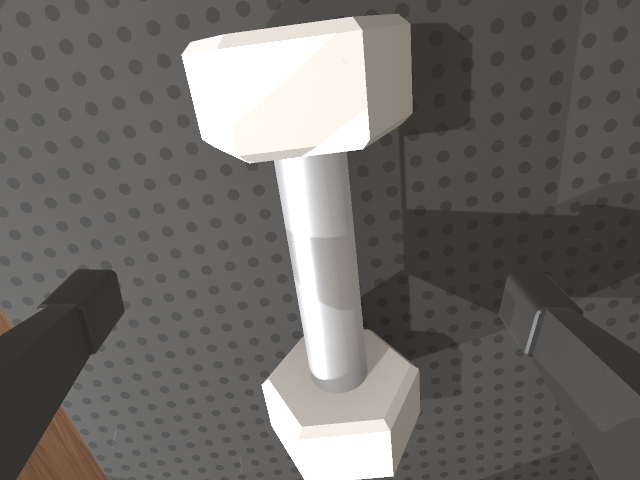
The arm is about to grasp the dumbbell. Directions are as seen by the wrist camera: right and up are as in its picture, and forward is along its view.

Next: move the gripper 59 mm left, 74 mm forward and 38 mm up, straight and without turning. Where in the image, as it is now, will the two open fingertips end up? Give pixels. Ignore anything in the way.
(65, 181) and (292, 184)

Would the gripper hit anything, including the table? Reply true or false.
true

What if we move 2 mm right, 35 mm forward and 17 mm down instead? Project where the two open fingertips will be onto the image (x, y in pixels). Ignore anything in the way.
(175, 330) and (461, 332)

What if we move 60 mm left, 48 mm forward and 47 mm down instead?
(19, 404) and (284, 405)

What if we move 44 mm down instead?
(121, 465) and (502, 465)
